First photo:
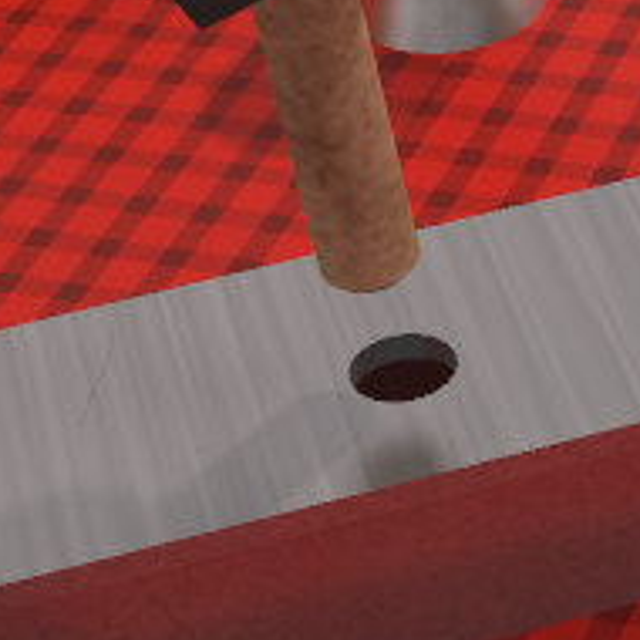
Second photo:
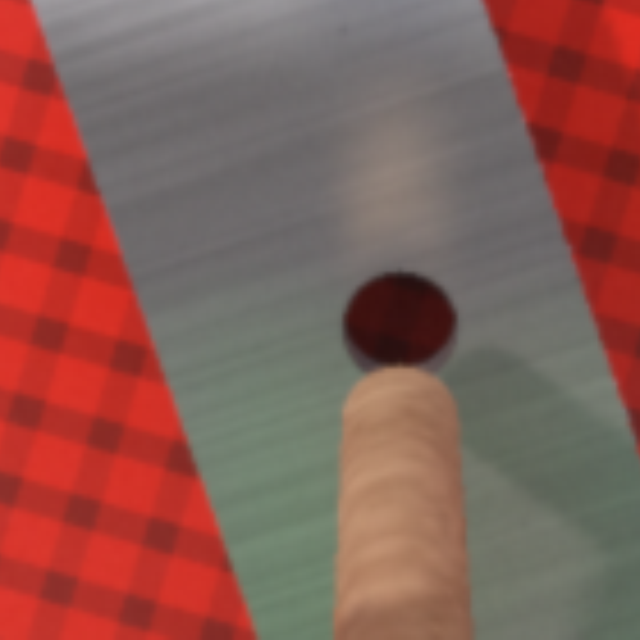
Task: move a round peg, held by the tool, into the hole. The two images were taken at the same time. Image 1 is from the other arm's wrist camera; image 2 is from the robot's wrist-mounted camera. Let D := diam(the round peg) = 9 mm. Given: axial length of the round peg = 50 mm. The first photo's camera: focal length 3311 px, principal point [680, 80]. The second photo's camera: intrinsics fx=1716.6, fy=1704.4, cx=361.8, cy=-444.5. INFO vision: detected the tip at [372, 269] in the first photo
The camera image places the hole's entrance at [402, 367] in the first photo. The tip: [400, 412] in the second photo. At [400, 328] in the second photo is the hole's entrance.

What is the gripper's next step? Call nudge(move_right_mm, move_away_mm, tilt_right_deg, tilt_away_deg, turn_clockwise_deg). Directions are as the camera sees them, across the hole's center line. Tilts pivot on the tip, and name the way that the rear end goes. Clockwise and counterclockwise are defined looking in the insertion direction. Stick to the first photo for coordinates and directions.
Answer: nudge(1.3, -0.3, 4, -1, 0)
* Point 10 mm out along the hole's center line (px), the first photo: [388, 278]
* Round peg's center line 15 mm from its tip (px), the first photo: [337, 130]
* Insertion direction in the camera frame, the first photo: [0.08, 0.83, 0.55]
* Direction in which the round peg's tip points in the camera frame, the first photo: [0.15, 0.83, 0.54]
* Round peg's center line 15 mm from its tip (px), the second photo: [402, 541]
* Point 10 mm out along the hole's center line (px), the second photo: [401, 389]
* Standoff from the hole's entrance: 10.9 mm
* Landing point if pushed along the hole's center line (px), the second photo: [399, 343]
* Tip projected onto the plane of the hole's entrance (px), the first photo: [388, 367]
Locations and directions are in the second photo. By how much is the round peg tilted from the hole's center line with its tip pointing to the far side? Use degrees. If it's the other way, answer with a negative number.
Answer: -4
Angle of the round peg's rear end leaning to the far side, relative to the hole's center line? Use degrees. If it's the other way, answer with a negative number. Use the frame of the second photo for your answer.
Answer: 4
